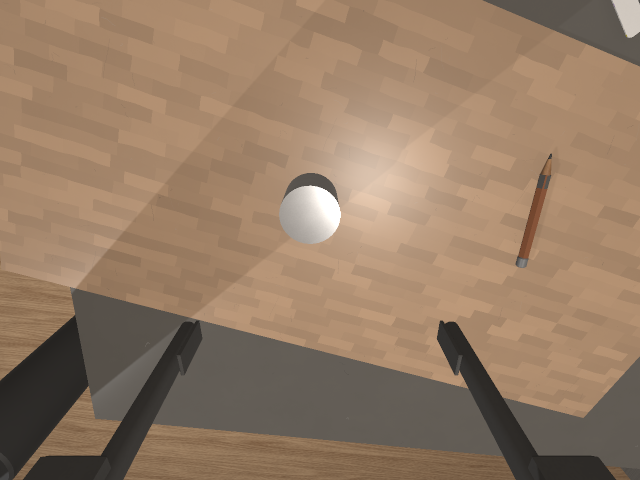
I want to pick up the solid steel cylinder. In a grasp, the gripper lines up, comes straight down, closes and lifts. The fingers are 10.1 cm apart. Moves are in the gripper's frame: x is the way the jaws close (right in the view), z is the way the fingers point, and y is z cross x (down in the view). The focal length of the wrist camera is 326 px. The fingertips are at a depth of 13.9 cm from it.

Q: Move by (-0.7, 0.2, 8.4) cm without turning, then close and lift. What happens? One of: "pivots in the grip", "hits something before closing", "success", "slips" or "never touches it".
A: never touches it

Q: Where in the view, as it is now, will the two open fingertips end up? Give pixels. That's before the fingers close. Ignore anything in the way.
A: (234, 250) and (385, 250)

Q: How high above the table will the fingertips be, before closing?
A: 5.0 cm
